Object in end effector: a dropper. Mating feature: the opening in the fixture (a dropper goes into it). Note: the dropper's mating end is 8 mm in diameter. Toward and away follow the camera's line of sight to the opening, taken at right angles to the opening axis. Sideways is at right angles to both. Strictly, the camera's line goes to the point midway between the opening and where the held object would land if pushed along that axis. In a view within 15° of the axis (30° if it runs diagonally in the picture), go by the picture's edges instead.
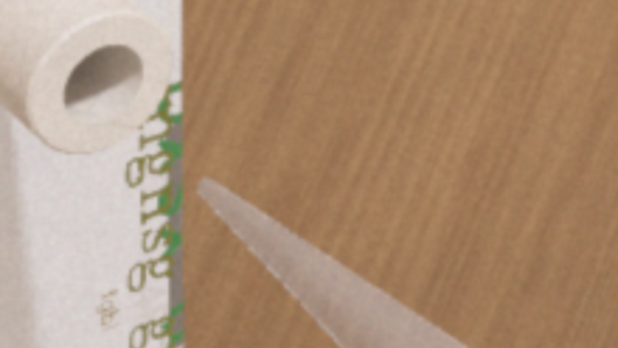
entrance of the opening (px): (104, 84)
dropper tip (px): (204, 185)
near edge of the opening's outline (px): (78, 62)
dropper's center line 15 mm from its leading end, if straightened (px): (296, 263)
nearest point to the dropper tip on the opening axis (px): (214, 175)
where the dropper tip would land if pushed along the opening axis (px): (95, 92)

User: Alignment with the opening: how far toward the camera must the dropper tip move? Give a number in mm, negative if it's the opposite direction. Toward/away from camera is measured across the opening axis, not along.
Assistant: -0.1

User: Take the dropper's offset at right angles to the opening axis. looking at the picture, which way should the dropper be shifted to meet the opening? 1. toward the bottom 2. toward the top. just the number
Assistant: 2

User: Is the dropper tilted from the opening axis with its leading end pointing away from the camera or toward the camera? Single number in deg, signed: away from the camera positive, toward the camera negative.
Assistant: 0
